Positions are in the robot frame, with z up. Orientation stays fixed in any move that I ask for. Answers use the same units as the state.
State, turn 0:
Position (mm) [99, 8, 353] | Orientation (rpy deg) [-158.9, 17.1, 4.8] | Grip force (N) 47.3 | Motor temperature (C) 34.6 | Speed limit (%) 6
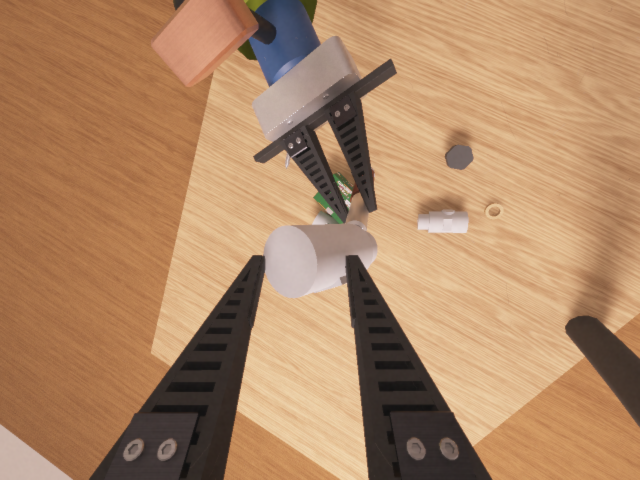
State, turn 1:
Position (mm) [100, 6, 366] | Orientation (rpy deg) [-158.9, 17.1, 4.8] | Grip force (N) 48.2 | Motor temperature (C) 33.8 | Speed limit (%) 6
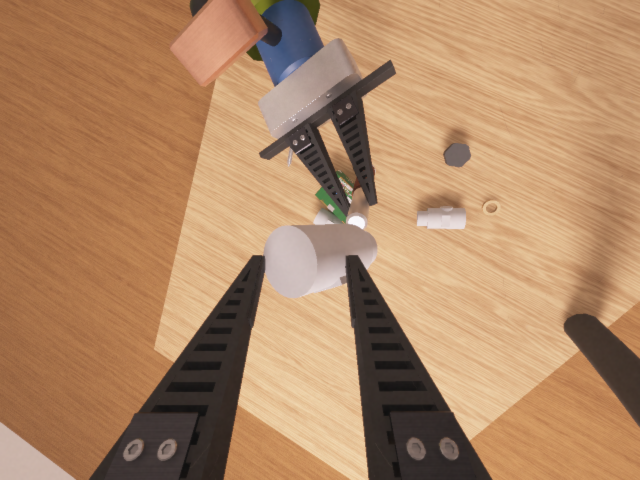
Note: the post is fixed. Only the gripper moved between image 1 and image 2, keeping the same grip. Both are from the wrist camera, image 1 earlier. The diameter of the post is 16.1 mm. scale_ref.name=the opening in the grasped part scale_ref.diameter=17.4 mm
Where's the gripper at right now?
[100, 6, 366]
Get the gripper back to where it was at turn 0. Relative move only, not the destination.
[-1, 2, -13]
